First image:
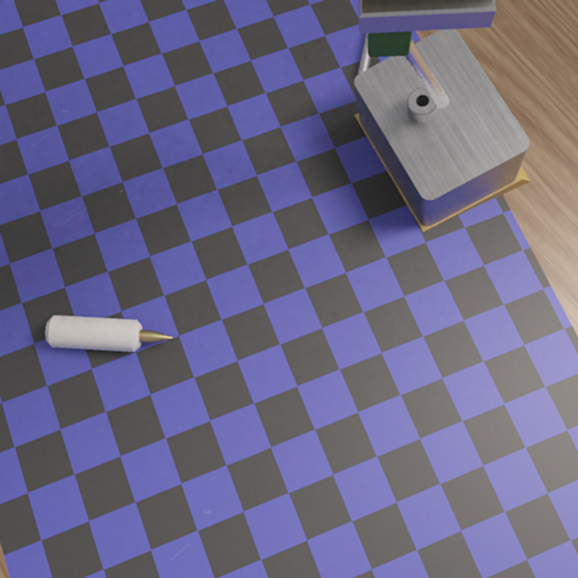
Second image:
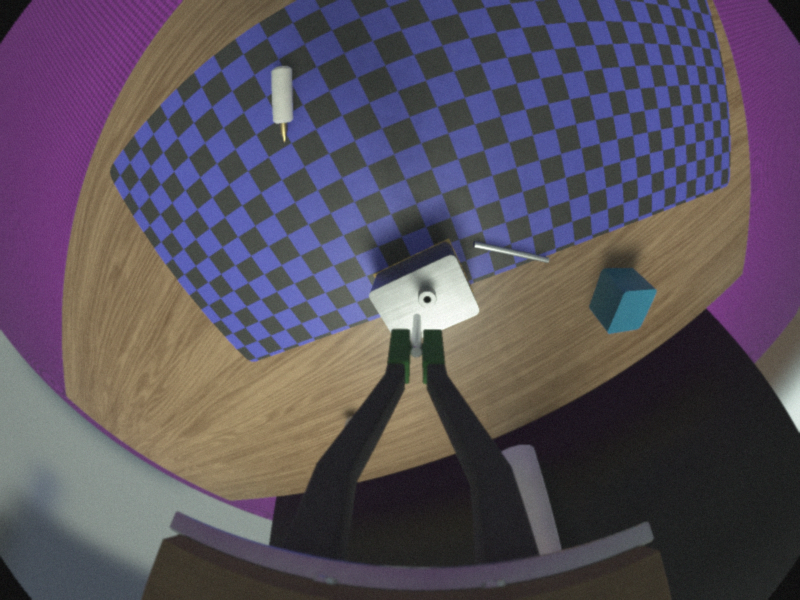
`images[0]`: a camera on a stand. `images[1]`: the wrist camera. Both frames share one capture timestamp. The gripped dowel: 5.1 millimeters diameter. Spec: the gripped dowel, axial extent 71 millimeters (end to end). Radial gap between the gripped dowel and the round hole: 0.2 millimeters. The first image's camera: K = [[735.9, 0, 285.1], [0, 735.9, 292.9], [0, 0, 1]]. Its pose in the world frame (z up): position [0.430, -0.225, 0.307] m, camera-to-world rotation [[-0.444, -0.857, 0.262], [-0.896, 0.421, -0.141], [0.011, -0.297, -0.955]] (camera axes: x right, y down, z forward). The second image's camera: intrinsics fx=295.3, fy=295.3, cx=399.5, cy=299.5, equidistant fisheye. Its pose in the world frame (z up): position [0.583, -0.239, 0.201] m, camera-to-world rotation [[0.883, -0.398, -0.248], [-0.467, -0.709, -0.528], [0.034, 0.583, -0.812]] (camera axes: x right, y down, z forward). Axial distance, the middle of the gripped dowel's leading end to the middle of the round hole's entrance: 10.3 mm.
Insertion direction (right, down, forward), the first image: [0.16, 0.21, 0.96]
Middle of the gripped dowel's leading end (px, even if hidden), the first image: [442, 102]
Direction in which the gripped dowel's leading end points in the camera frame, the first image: [0.45, 0.19, 0.87]
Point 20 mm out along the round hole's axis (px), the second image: [428, 314]
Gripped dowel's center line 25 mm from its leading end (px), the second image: [416, 326]

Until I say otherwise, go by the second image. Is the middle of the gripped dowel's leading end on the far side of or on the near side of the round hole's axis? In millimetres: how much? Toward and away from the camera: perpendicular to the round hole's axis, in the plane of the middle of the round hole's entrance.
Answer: Far side, 7 mm
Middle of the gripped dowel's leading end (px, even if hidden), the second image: [417, 317]
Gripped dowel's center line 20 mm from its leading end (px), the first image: [428, 80]
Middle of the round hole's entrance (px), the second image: [427, 299]
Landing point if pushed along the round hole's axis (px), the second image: [417, 309]
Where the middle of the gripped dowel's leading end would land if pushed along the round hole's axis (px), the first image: [441, 114]
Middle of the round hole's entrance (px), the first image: [422, 100]
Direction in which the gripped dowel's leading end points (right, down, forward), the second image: [0.06, -0.15, 0.99]

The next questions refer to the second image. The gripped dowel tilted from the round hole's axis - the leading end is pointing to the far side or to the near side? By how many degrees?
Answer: Far side, 18°

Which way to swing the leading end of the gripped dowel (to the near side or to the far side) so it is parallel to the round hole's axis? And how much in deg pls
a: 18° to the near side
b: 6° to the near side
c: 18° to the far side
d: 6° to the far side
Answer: a

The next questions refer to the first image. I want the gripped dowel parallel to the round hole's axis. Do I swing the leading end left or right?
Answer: Left

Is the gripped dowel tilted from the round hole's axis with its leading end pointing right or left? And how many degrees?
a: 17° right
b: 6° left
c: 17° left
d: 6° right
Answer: a
